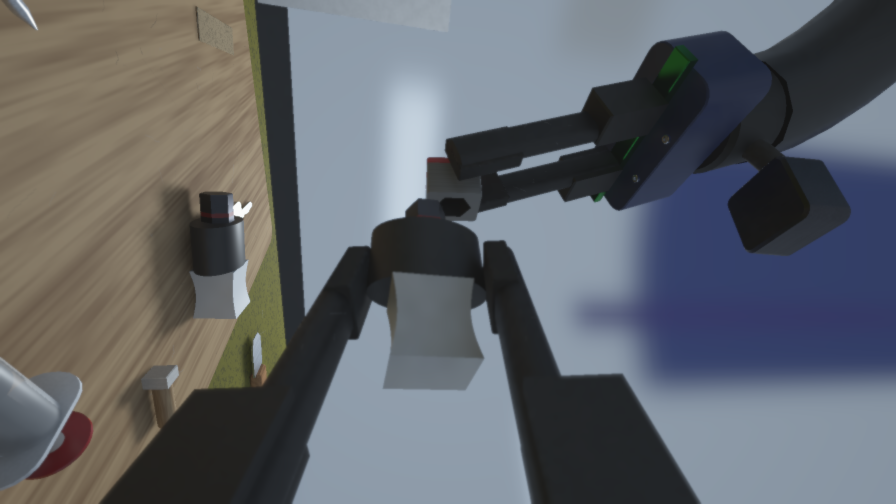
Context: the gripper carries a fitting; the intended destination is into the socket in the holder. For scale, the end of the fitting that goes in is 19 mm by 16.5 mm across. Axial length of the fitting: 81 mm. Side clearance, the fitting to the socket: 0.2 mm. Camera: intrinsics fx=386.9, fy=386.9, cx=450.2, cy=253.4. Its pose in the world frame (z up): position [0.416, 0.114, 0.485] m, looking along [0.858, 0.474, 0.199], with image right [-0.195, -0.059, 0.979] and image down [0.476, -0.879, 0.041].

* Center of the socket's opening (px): [452, 207]
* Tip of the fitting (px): [425, 211]
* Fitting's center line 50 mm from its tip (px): [428, 298]
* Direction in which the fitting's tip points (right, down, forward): [-0.07, -0.75, 0.66]
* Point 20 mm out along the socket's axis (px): [454, 240]
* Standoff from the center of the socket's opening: 13.2 mm
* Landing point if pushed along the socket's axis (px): [425, 189]

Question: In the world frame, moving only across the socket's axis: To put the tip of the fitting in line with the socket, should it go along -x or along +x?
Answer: +x

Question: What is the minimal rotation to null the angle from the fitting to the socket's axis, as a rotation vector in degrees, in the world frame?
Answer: [0, 0, 13]

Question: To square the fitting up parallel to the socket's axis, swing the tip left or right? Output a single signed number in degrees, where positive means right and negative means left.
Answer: 2

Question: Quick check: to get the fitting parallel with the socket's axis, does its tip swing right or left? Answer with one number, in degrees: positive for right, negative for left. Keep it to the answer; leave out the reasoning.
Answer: 2

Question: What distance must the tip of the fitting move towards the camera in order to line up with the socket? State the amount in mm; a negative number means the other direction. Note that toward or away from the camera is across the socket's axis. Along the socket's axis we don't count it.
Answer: -15.7

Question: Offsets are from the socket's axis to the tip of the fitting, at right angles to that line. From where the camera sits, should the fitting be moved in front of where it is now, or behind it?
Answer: behind

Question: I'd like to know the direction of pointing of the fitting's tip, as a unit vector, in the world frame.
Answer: [0.22, 0.98, 0.03]

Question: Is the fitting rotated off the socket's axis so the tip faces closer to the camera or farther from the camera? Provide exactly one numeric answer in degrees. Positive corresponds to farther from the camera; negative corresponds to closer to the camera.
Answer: 12

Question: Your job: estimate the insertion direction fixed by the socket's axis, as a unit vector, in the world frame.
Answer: [0.00, 1.00, 0.03]

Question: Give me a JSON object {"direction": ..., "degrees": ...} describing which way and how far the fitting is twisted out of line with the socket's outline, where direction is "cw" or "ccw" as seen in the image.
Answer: {"direction": "cw", "degrees": 8}
